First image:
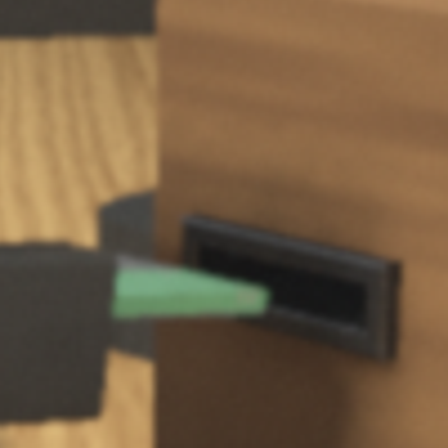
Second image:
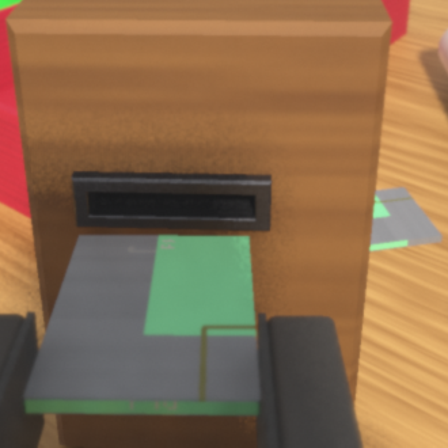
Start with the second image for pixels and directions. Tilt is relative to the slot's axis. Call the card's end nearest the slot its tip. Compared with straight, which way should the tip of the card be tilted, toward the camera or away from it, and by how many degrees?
Toward the camera, 7°

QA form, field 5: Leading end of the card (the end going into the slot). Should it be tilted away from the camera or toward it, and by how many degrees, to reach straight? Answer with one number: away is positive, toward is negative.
-7°

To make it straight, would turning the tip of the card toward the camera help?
Yes

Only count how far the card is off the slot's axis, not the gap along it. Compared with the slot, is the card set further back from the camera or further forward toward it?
Further forward

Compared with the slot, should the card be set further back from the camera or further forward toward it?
Further back

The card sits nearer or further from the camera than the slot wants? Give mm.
Nearer, 2.1 mm.
